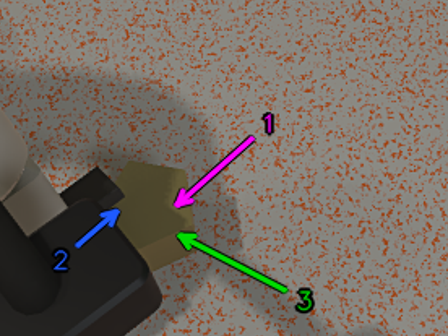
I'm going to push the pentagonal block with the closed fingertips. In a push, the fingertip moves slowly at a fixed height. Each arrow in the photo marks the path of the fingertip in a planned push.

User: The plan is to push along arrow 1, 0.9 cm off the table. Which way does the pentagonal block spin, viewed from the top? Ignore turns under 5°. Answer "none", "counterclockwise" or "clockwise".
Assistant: none
